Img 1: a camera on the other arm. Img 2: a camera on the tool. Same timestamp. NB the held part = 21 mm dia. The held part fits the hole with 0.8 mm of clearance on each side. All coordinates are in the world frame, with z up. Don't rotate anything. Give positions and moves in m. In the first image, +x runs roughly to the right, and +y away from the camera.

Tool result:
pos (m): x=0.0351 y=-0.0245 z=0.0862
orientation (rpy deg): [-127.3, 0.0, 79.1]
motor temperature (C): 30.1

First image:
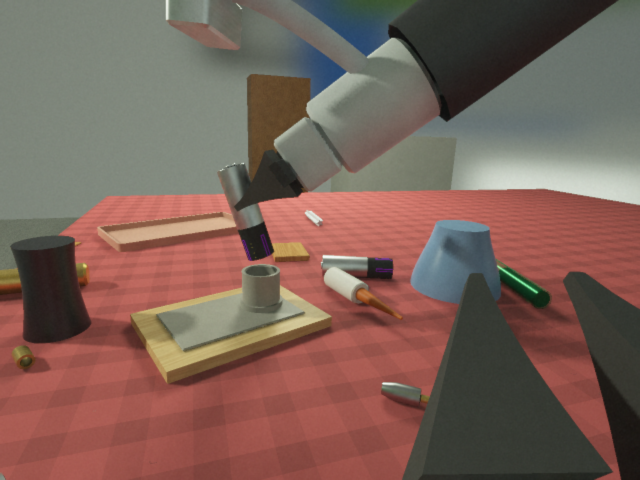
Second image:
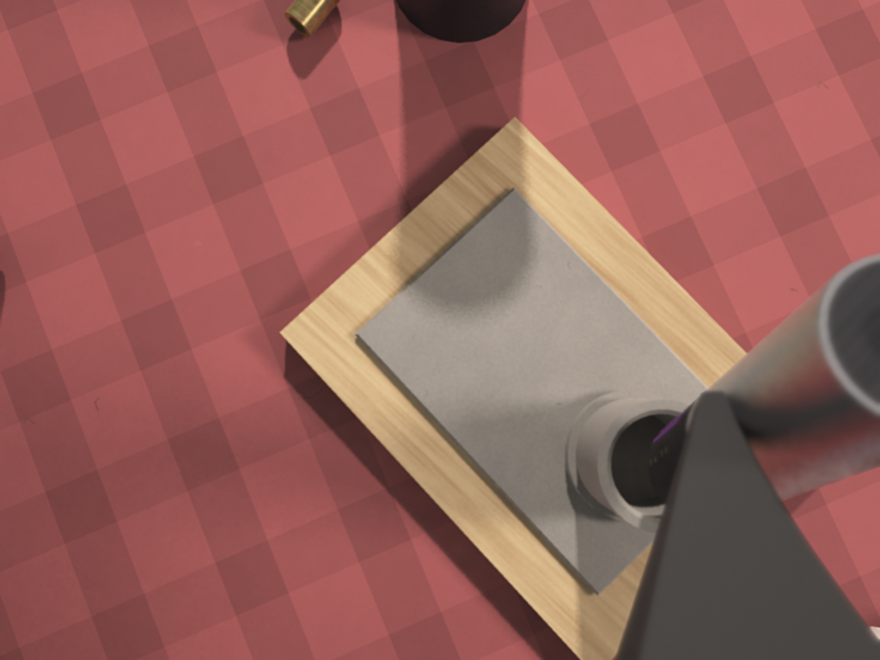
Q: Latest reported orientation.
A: [-127.3, 0.0, 79.1]
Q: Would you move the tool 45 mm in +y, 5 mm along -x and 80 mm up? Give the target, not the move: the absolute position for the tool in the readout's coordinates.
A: x=0.0301 y=0.0205 z=0.1662
